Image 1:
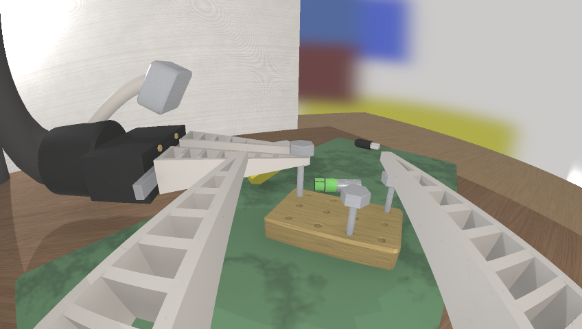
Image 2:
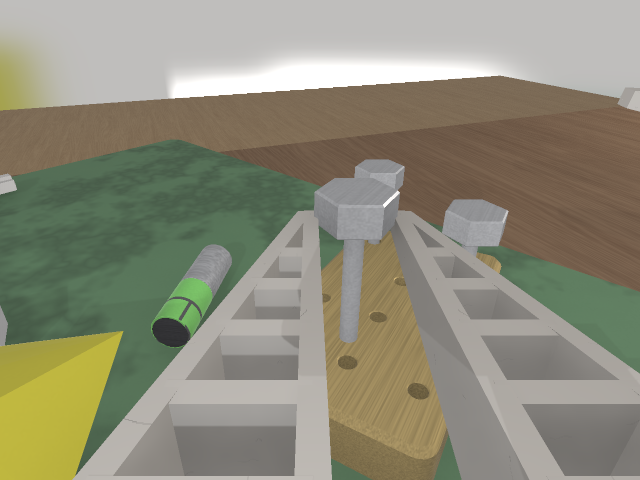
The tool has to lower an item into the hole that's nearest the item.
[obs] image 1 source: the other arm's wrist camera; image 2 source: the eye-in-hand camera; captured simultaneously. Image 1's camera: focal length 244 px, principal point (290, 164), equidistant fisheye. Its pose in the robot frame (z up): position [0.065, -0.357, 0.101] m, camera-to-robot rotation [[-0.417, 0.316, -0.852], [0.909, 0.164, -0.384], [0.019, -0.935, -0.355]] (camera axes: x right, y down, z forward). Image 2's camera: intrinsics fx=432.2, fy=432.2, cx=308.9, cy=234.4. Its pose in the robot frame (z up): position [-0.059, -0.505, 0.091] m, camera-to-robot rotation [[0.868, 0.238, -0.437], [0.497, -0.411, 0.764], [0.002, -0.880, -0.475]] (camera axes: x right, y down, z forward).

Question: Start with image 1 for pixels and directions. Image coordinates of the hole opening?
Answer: (299, 205)
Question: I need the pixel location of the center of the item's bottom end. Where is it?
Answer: (299, 195)
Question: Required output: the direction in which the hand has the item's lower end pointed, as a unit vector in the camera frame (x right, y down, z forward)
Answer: [-0.02, 0.93, 0.36]
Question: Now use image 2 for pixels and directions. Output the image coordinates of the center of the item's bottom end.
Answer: (348, 336)
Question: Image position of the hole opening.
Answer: (347, 361)
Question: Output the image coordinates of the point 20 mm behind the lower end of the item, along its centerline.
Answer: (352, 275)
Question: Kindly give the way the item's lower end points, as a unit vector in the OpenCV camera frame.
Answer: [0.00, 0.88, 0.47]
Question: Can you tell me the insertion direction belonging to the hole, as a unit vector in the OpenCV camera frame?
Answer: [0.00, 0.88, 0.47]
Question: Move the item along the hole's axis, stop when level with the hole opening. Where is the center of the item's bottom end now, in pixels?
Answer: (346, 361)
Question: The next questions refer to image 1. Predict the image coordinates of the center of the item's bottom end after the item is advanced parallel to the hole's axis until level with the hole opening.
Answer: (299, 205)
